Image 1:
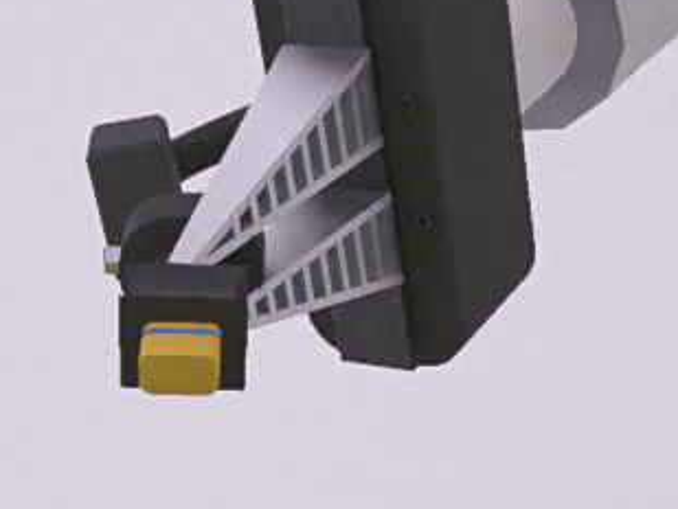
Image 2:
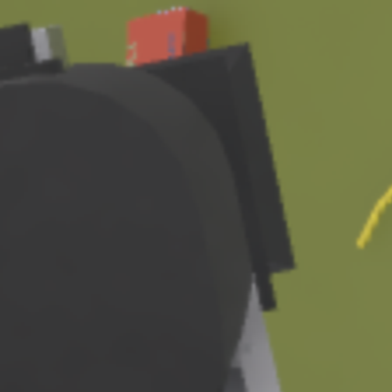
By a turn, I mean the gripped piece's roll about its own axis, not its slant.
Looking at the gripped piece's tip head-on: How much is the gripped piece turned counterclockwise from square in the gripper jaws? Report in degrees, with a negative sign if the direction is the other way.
-10
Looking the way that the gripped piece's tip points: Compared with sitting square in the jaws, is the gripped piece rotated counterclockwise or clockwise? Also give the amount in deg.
10 degrees counterclockwise
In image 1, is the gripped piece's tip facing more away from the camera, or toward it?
toward
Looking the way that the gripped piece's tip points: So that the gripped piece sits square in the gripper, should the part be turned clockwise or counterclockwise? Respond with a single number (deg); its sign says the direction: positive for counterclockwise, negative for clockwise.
-10
